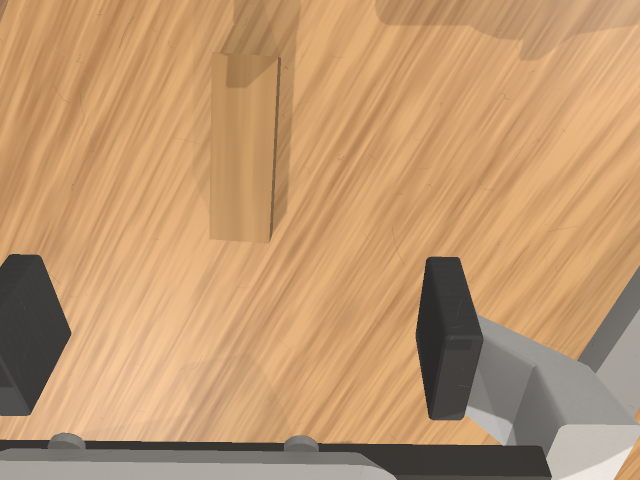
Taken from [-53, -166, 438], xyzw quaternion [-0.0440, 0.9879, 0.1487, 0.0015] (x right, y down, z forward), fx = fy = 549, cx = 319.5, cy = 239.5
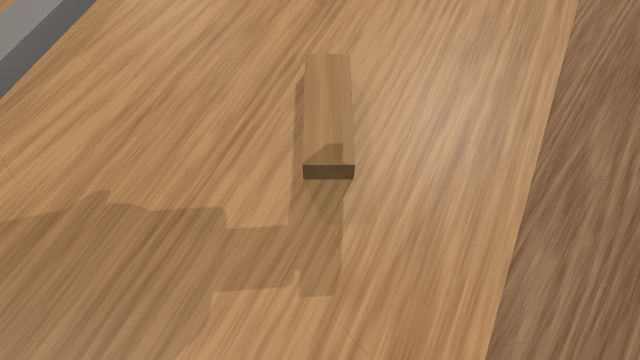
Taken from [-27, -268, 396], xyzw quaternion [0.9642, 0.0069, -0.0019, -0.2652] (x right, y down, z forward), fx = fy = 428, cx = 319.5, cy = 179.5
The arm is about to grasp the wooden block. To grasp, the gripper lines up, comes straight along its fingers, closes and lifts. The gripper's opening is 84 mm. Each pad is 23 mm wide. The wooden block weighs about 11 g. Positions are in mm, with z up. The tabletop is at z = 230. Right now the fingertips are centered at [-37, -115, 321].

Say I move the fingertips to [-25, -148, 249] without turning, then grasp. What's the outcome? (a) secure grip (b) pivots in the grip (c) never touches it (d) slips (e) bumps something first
c
